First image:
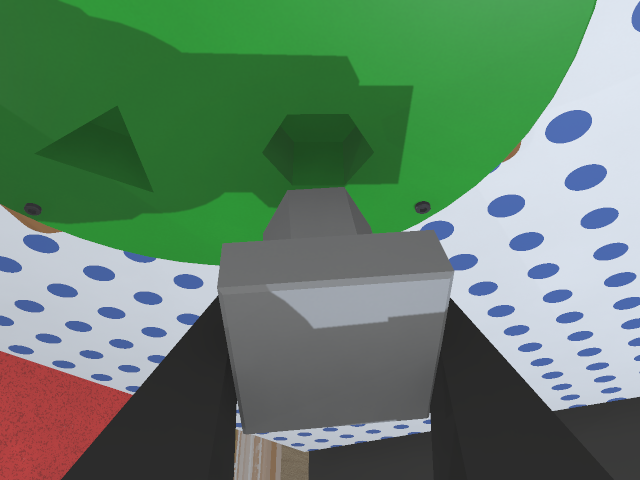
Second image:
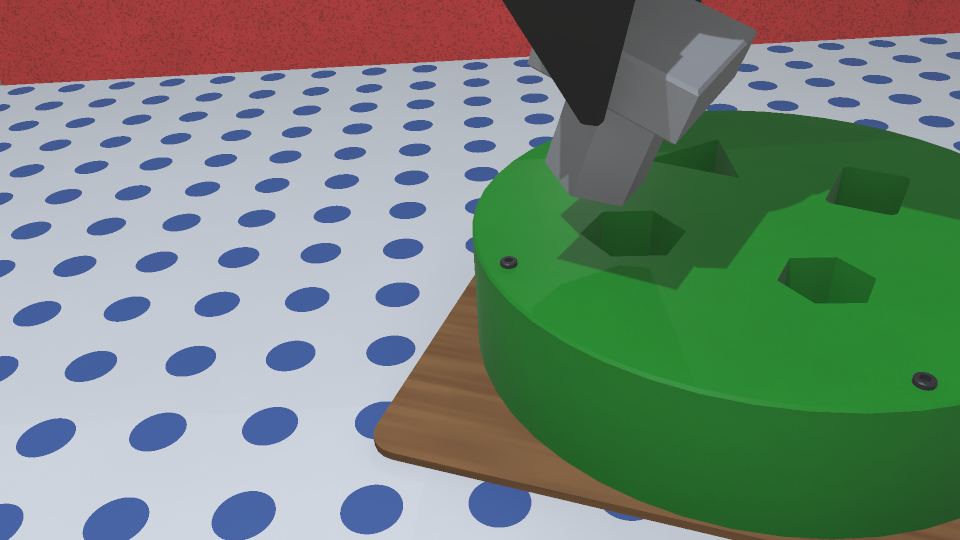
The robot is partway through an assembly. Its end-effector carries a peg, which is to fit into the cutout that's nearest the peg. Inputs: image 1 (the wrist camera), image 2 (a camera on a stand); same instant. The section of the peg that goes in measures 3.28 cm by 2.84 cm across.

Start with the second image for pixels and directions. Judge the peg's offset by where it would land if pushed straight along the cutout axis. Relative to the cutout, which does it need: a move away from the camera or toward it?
toward
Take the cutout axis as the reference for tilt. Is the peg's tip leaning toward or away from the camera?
It's leaning away from the camera.
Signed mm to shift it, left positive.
-13.0 mm
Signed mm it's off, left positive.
13.0 mm
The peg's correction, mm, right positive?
13.0 mm
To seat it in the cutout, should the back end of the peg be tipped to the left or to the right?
left
